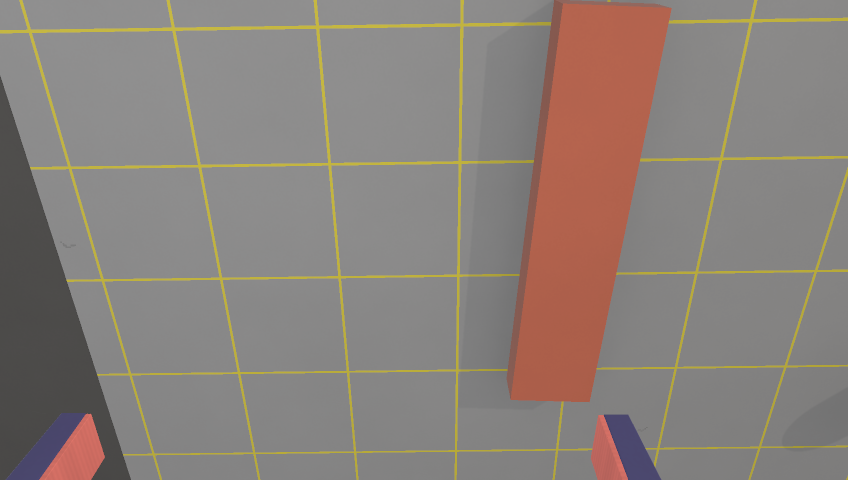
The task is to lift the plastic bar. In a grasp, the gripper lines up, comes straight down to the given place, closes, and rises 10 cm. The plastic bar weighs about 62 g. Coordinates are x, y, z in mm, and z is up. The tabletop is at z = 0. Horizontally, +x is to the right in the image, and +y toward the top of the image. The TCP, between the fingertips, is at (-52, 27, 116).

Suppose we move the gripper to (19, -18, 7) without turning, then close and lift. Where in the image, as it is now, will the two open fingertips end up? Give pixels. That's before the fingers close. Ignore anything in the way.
(438, 316) and (689, 317)

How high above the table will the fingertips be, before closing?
7 mm

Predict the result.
It's held firmly, and lifts cleanly.
